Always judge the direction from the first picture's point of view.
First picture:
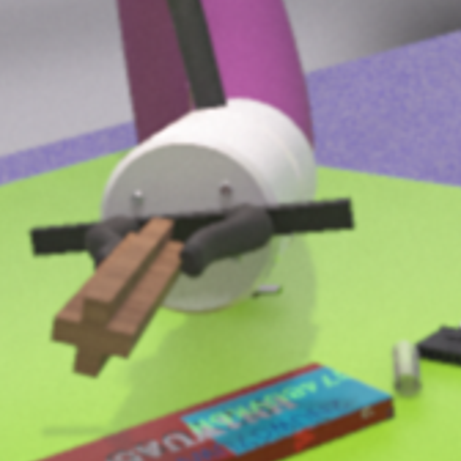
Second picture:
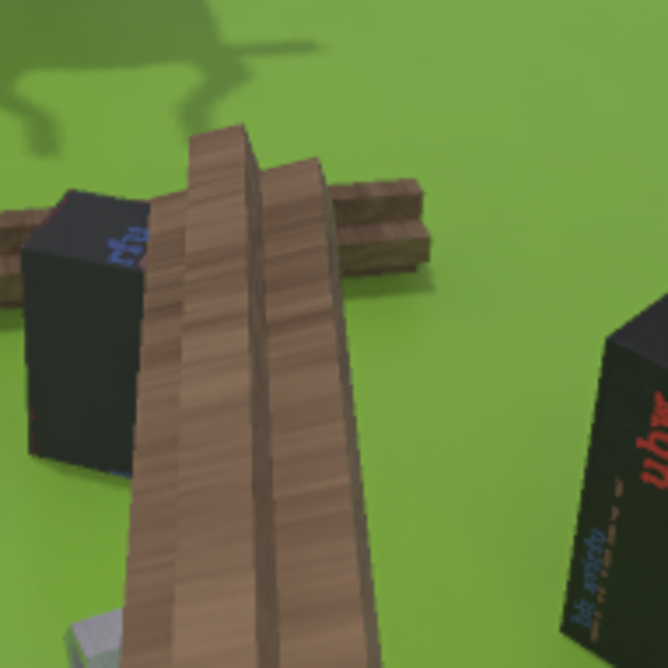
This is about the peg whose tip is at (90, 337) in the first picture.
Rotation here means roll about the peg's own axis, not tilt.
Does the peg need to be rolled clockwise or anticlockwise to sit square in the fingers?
Anticlockwise
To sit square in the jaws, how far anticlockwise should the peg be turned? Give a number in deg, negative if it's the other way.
18
